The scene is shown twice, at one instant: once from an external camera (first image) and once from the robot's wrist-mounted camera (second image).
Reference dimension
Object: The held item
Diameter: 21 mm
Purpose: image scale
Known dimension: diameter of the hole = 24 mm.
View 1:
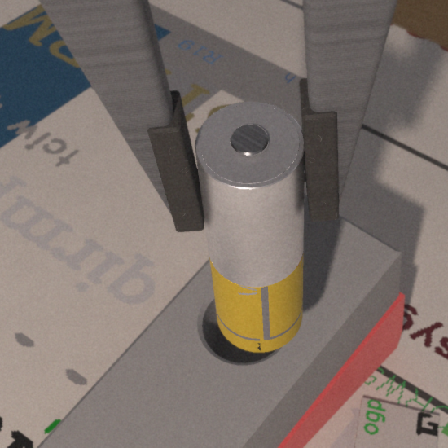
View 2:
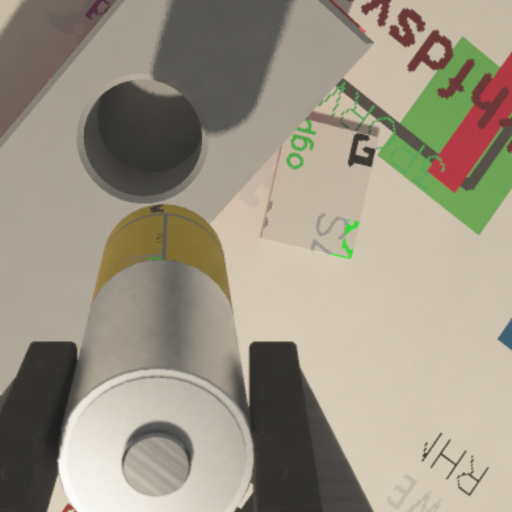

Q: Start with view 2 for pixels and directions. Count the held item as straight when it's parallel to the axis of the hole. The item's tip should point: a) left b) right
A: b

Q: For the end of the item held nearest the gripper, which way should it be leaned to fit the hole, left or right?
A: left

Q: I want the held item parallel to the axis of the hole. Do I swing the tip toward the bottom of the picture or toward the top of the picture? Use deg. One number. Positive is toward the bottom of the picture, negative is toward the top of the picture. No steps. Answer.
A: 0

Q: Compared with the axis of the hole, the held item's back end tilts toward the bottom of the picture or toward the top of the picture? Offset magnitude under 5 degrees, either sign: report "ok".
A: ok

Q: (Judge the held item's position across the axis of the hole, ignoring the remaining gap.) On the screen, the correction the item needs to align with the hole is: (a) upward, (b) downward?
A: (a) upward

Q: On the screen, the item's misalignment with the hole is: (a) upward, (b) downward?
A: (b) downward
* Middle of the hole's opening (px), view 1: (244, 321)
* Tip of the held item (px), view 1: (259, 313)
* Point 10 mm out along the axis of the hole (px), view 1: (240, 304)
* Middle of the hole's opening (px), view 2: (142, 139)
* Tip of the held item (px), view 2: (163, 262)
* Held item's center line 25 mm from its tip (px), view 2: (161, 312)
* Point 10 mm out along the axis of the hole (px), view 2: (138, 149)
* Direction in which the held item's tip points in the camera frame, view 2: [-0.05, -0.24, 0.97]
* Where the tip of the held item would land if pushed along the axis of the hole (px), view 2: (173, 213)
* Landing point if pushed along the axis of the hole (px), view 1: (268, 370)
